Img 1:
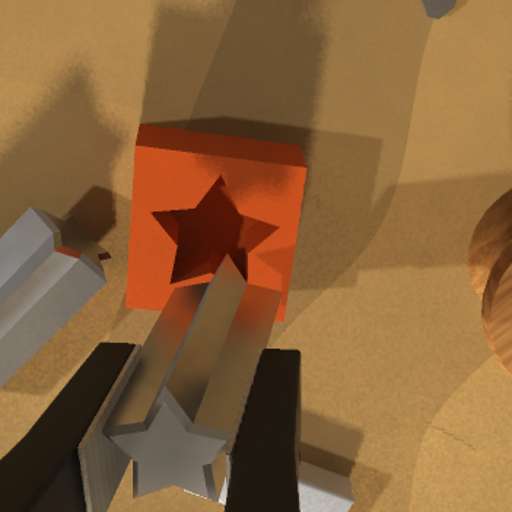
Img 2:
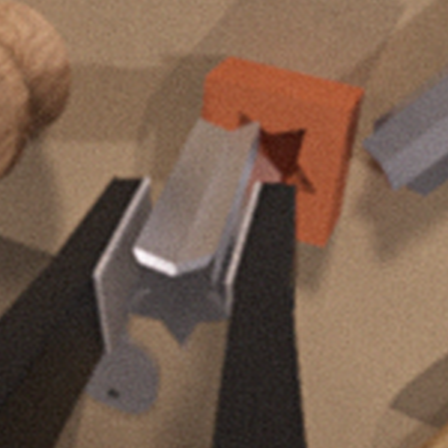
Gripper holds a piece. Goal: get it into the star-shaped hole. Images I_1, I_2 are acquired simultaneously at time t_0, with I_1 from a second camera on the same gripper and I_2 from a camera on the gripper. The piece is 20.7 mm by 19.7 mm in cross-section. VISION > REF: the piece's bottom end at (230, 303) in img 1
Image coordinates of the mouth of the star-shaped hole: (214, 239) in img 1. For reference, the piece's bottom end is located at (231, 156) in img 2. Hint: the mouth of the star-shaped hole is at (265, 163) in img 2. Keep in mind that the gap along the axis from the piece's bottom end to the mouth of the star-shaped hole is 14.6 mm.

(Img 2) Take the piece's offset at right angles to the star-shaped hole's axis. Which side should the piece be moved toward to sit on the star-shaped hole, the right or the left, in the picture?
right
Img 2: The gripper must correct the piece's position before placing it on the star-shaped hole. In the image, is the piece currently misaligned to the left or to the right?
To the left
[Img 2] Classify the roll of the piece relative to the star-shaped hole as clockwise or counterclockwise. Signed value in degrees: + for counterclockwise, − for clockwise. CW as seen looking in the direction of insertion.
9
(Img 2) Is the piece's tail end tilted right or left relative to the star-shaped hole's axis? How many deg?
11 degrees right
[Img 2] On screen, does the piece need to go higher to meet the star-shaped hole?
No
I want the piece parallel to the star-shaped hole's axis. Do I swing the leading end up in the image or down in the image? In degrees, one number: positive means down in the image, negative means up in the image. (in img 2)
2
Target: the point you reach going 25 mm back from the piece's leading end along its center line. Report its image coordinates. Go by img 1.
(206, 363)
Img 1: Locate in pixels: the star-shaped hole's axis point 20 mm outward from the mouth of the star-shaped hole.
(215, 279)
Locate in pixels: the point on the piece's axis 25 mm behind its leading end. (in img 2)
(209, 214)
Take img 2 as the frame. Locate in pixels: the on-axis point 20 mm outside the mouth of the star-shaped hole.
(235, 201)
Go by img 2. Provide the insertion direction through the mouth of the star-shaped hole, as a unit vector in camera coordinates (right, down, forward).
[0.21, -0.43, 0.88]
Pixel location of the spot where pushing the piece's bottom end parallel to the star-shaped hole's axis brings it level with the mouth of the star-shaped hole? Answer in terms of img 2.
(254, 131)
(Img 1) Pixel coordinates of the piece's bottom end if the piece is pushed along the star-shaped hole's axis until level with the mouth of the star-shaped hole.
(228, 273)
